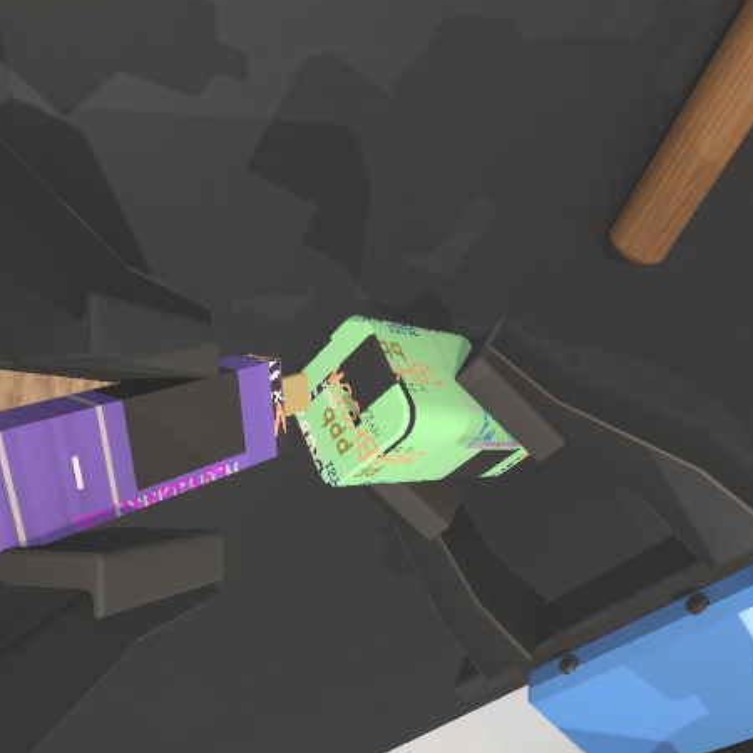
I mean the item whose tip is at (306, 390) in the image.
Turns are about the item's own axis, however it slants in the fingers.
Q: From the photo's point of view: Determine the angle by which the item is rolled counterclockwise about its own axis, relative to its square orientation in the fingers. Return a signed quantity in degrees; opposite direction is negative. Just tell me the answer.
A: -14
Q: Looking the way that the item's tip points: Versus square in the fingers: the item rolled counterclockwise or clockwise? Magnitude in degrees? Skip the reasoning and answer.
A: 14° clockwise
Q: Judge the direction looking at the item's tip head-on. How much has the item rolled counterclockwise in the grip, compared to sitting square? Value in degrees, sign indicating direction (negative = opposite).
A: 14
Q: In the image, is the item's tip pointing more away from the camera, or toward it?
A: Away
